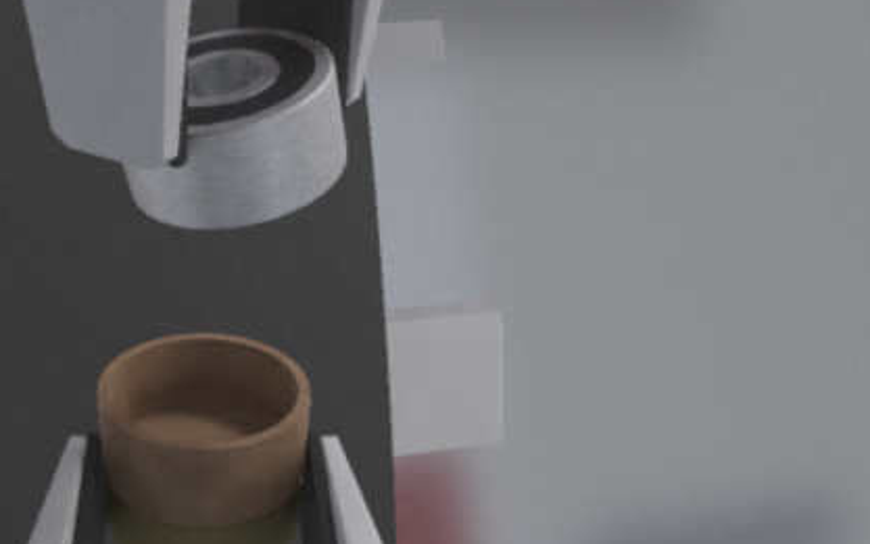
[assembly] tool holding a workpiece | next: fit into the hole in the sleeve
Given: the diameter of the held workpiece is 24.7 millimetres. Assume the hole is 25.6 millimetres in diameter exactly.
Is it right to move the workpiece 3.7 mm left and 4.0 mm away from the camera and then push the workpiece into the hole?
Not yet. Swing the workpiece's back end 12° right and 13° away from the camera, pivoting on its leading end. Then make that move, and guide it straight in.
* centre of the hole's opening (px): (203, 386)
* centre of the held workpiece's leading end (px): (237, 164)
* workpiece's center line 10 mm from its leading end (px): (220, 88)
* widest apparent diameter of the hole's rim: 190 px
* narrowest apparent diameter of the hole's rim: 103 px
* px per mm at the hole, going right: 7.5
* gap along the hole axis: 32.9 mm
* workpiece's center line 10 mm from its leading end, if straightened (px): (239, 79)
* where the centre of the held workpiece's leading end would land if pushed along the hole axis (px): (231, 403)
